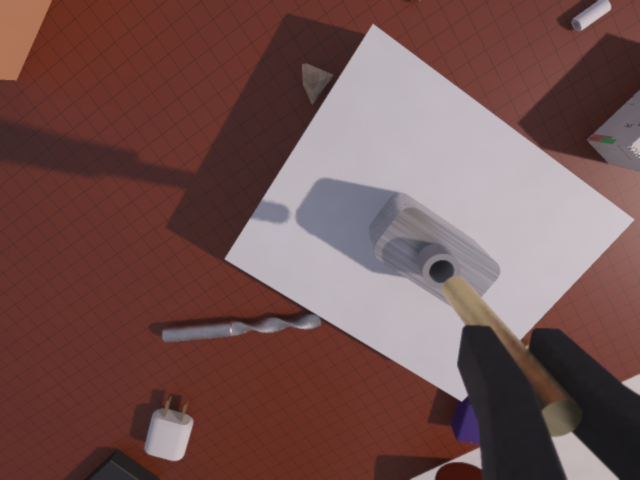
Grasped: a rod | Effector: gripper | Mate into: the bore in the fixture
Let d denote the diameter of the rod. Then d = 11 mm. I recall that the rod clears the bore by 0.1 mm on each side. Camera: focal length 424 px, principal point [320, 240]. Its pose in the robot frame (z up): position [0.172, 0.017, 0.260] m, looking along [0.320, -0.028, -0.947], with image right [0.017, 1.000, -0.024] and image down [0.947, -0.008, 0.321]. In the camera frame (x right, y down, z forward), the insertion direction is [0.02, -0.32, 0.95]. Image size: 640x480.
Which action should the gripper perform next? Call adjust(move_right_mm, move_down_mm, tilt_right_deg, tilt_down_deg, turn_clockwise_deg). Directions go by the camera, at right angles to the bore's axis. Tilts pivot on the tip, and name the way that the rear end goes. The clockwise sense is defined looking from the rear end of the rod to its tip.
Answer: adjust(-1.4, -0.3, -4, 0, 0)
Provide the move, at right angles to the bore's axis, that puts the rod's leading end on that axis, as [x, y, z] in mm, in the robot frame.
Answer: [-0.3, -1.4, 0.0]
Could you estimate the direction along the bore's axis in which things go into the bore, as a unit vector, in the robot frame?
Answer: [0.00, 0.00, -1.00]
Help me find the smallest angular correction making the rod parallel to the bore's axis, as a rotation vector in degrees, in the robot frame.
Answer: [4, 0, 0]
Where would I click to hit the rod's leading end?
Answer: [455, 288]
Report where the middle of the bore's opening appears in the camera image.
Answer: [441, 271]
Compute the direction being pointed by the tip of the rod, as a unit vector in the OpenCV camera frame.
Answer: [-0.04, -0.32, 0.95]
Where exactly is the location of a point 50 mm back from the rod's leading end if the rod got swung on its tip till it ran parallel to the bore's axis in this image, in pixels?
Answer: [501, 359]
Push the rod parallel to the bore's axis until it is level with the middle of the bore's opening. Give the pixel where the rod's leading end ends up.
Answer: [444, 272]
